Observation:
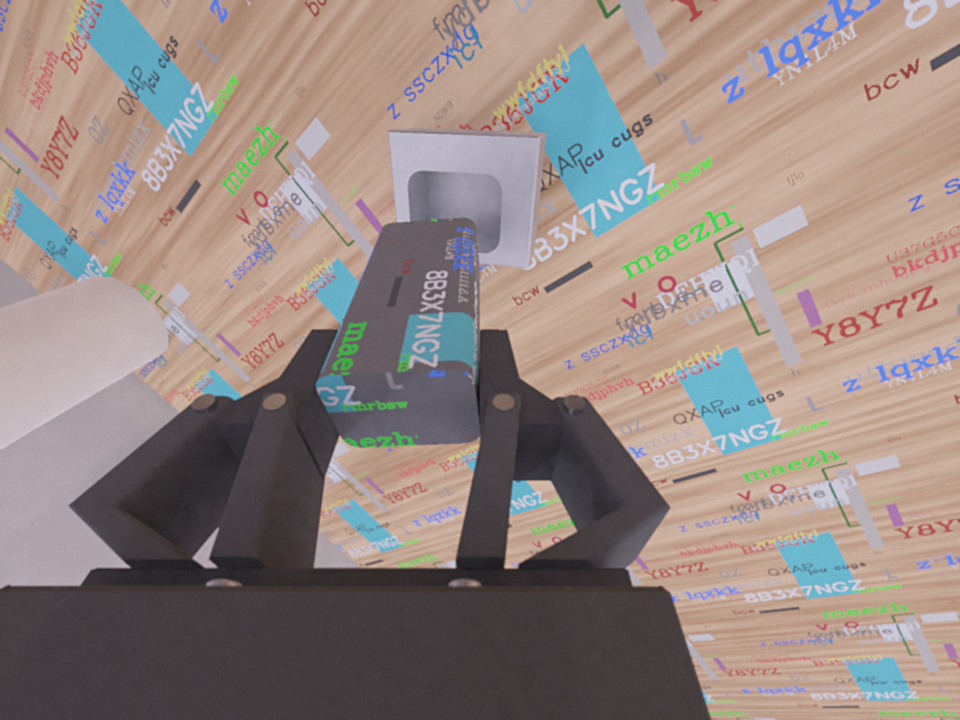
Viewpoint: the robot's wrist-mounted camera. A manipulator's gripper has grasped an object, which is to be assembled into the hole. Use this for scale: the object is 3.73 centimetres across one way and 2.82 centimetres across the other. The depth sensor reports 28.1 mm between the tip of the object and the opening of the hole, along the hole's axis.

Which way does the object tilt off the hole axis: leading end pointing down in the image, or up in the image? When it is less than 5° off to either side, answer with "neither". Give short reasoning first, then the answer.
Leading end at (432, 253)
50 mm back along its center line: (418, 330)
If it were straight, that would be at (379, 303)
The difference has a component of 27.2 px down in the image
At about 2.98 px/mm, that's 27.2 / 2.98 = 9.1 mm
Its tail end leans asin(9.1 / 50) = 10° that way, so its leading end points up in the image
Final answer: Up
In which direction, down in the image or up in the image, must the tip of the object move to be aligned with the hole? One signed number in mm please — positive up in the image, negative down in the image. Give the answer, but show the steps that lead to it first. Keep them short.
Leading end at (432, 253), hole at (454, 213)
Gap along the axis ≈ 28.1 mm
Pushed straight in, it lands at (451, 236)
Its miss has a component of 22.9 px down in the image
Scale that way ≈ 2.26 px/mm
Offset = 22.9 / 2.26 = 10.1 mm
Final answer: 10.1
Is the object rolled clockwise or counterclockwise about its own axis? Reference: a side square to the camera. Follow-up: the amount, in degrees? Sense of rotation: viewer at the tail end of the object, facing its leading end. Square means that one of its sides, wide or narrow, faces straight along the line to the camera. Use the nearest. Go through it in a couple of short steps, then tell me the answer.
Across its leading end, its midline runs from (387, 257) to (478, 250)
Square to the camera, that would run from (385, 243) to (477, 264)
So it's rolled about 18° counterclockwise
Final answer: 18° counterclockwise
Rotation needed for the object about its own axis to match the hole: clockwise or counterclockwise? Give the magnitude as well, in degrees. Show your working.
Across its leading end, its midline runs from (387, 257) to (478, 250)
Matched to the hole, that would run from (386, 253) to (478, 254)
So it's rolled about 4° counterclockwise
Final answer: 4° clockwise
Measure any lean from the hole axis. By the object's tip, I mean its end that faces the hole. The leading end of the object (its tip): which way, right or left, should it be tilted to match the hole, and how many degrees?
Right, 12°
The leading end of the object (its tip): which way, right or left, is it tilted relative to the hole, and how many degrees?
Left, 12°
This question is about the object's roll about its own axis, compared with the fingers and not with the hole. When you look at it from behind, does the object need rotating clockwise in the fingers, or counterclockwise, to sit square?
clockwise
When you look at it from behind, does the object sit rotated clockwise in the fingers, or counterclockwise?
counterclockwise
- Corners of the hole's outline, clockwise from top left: (406, 169), (503, 174), (499, 254), (411, 246)
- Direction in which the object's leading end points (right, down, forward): [0.00, -0.68, 0.74]
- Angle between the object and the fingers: 0°
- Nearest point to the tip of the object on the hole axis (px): (434, 228)
